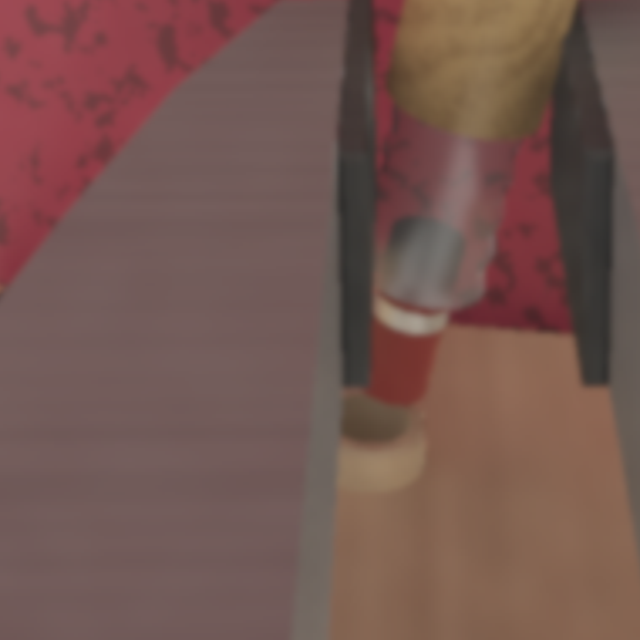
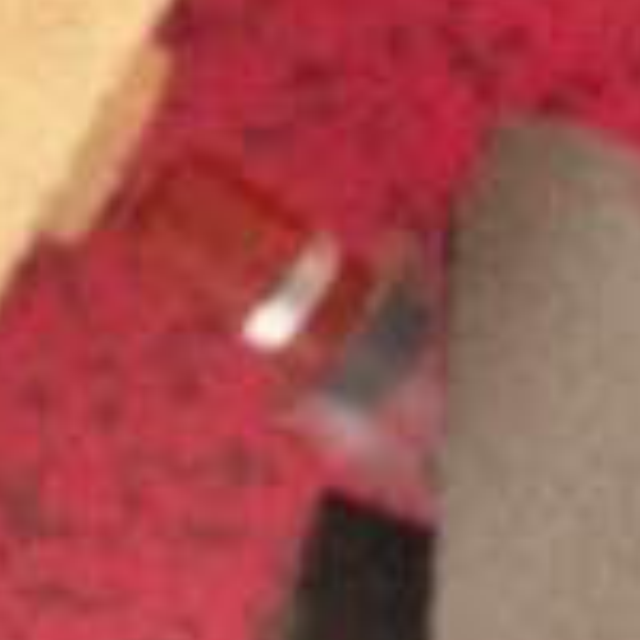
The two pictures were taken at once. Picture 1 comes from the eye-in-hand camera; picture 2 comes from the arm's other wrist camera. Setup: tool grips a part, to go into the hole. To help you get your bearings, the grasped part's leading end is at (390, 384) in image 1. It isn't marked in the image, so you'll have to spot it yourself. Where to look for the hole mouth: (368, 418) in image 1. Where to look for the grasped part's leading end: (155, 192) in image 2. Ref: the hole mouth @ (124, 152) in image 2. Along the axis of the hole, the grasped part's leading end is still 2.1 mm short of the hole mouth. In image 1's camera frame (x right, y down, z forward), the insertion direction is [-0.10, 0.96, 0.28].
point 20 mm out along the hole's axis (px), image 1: (394, 170)
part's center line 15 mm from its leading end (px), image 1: (436, 204)
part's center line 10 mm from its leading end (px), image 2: (348, 330)
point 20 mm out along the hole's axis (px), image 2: (546, 381)
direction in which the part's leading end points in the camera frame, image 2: [-0.79, -0.59, -0.16]
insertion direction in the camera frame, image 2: [-0.86, -0.48, -0.14]
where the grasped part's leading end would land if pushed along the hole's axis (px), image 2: (112, 168)
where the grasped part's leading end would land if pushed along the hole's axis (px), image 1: (387, 408)
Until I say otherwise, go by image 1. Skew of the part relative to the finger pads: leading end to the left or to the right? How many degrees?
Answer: left, 13.7°
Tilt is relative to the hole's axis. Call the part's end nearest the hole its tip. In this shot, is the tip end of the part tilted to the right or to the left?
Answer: It's tilted to the left.
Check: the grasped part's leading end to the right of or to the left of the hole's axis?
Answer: right
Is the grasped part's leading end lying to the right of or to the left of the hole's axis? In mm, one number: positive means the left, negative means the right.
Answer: -1.3
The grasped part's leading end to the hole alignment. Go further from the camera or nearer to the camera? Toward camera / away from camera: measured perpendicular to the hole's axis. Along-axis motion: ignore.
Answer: nearer
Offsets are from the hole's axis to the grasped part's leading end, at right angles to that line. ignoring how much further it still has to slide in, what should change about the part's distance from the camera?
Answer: make it closer
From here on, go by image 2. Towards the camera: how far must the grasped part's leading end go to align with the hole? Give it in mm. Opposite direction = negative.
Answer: 1.8
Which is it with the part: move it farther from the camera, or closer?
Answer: Move it closer to the camera, 1.8 mm.
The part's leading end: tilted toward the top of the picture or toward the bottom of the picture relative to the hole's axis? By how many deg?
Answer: up, 7.0°
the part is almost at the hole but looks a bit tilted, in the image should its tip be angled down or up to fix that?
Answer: its tip should be angled down.
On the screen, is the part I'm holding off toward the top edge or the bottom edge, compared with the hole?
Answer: bottom
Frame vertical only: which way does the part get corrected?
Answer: Toward the top
